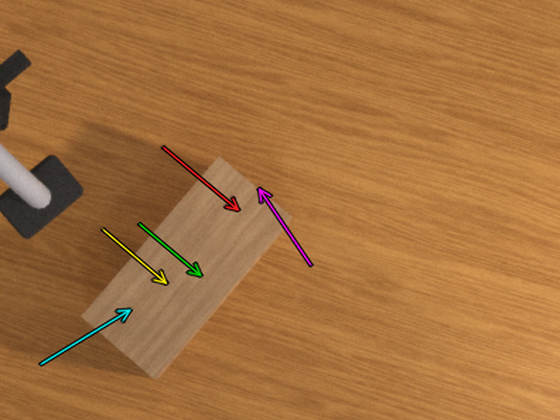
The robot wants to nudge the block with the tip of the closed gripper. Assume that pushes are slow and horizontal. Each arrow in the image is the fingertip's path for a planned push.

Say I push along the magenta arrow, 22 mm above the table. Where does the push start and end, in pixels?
From (310, 265) to (259, 189)

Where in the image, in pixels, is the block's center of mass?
(187, 270)

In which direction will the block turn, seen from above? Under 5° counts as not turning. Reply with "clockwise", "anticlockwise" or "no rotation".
anticlockwise
